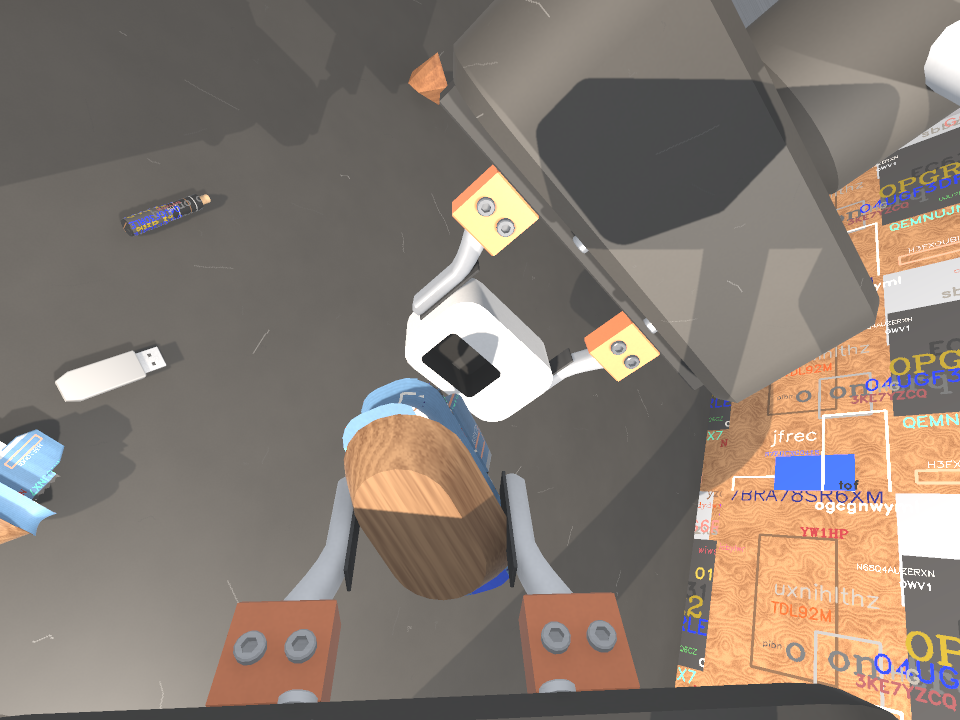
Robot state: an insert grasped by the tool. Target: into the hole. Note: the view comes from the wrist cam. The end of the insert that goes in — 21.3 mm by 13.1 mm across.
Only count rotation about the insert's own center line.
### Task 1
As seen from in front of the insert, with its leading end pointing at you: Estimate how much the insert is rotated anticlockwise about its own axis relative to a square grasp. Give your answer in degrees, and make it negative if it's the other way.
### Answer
-29
